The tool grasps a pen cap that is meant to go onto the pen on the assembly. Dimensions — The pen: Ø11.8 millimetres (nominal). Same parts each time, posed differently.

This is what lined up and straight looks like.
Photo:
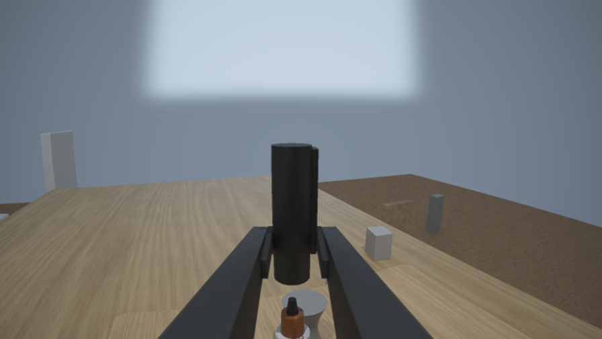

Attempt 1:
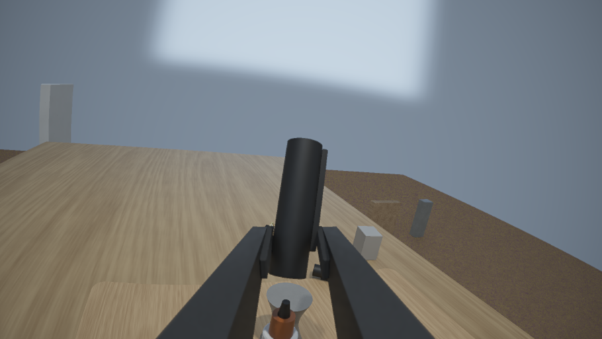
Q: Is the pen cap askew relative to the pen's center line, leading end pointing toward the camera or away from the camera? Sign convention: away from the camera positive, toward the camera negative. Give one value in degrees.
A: -28
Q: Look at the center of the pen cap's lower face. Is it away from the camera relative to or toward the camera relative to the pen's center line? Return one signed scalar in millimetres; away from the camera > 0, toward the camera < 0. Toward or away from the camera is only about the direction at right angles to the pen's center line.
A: -1
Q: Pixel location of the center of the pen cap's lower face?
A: (287,275)
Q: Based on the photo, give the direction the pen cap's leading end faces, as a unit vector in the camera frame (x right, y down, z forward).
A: [-0.13, 0.96, -0.25]

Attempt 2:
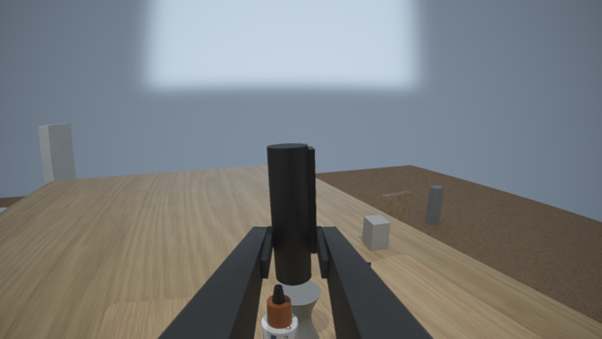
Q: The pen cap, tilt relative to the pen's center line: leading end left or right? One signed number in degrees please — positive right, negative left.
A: +2
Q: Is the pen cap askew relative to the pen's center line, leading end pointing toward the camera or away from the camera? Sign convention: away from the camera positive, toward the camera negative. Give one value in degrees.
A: 0
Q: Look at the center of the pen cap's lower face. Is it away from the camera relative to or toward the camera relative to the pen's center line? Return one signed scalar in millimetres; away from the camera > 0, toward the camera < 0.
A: +4
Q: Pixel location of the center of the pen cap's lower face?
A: (293,276)
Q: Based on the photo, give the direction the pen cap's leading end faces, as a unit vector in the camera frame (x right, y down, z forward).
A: [0.03, 0.98, 0.20]

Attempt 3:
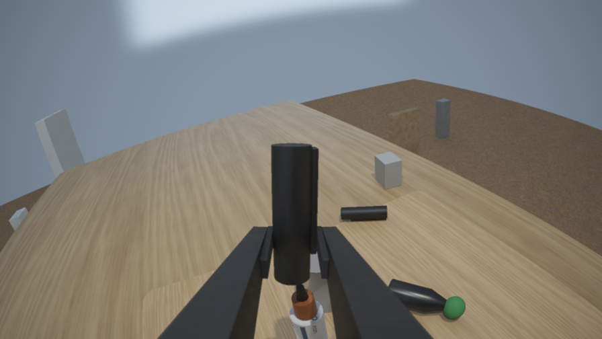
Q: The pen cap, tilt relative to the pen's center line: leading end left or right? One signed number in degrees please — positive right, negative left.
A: -12
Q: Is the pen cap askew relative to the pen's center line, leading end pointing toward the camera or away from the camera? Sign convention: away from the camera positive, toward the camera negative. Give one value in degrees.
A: -15
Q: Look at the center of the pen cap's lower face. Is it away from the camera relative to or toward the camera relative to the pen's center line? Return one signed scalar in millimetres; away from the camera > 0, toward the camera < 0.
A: +1
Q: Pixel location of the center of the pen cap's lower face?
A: (292,276)
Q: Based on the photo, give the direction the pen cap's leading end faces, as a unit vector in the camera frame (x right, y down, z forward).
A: [-0.01, 0.98, 0.17]

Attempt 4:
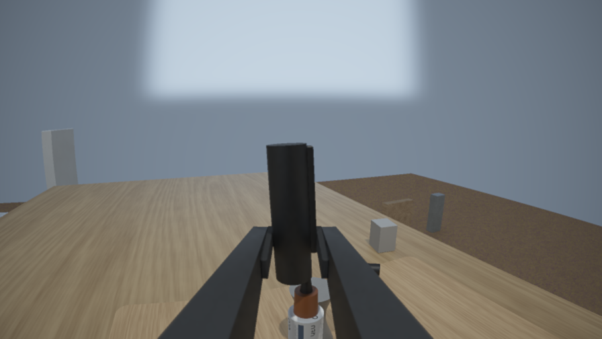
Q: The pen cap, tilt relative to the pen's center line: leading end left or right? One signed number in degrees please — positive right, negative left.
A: +3
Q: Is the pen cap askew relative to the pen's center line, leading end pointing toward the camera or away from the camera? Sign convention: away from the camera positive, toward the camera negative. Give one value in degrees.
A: -2
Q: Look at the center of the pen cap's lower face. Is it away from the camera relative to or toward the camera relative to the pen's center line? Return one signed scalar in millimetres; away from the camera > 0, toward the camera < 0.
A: -2
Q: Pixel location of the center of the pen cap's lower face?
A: (294,276)
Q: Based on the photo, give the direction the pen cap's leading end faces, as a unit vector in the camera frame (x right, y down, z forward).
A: [0.05, 0.99, 0.15]
